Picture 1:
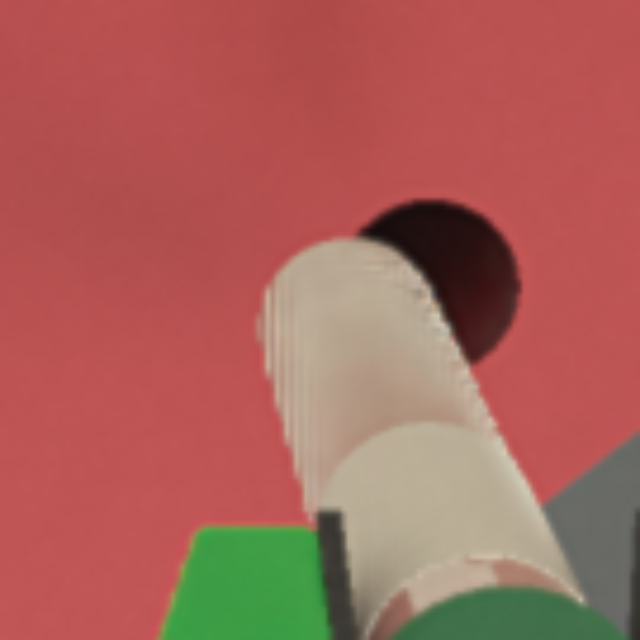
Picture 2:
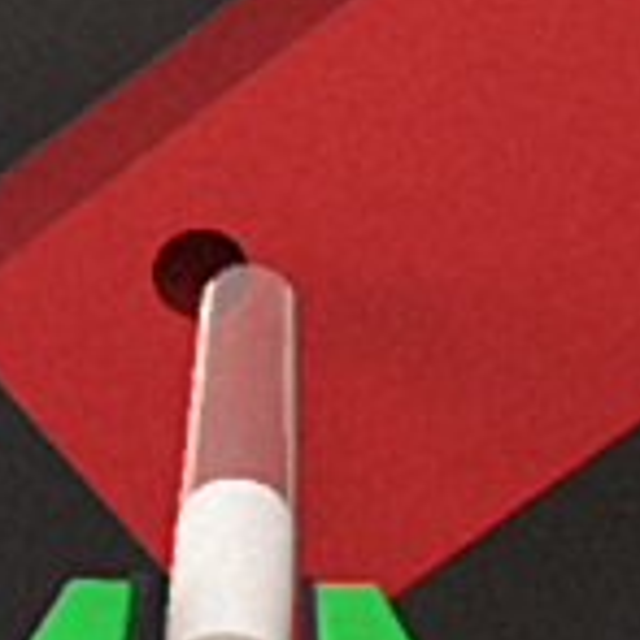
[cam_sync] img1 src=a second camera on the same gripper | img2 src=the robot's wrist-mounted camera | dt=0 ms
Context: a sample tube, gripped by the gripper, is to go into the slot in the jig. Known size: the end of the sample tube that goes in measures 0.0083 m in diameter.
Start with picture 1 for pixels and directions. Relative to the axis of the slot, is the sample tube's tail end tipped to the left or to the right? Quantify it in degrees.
right, 1.3°
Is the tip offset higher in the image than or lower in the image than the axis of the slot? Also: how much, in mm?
higher, 0.2 mm
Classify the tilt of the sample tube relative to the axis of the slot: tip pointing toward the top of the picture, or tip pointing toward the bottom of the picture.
down
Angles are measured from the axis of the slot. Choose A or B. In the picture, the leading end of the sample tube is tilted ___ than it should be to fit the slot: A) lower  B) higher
A
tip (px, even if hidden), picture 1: [345, 322]
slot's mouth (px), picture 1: [428, 289]
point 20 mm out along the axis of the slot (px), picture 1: [459, 399]
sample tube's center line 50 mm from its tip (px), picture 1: [448, 589]
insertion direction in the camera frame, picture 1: [0.00, -0.34, 0.94]
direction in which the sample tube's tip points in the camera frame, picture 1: [-0.02, -0.28, 0.96]
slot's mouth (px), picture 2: [200, 274]
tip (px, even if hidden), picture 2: [248, 303]
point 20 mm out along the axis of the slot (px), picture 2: [196, 353]
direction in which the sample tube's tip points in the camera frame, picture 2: [-0.01, -0.31, 0.95]
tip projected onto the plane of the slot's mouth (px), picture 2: [248, 276]
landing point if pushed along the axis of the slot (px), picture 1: [338, 285]
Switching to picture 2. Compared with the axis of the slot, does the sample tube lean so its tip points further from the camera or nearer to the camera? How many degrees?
nearer, 3.5°
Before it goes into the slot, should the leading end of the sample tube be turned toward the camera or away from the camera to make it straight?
away
